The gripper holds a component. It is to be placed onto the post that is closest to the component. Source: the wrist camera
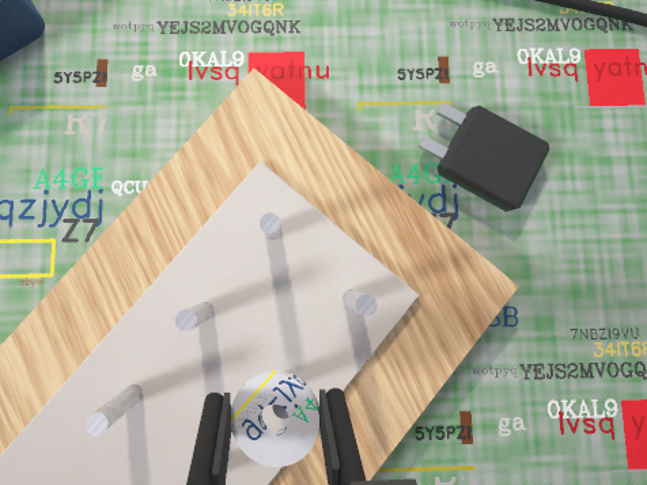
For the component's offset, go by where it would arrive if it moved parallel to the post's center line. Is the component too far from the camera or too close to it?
Too far from the camera, by 2 mm.
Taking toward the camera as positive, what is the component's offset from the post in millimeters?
-2 mm
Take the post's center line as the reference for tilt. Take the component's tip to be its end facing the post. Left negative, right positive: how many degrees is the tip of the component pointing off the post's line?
8°
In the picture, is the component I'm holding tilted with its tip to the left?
No
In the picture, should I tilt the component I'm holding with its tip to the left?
Yes
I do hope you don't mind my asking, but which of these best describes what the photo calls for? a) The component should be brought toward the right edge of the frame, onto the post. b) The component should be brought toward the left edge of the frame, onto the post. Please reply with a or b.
a
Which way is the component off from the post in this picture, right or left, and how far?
Left, 3 mm
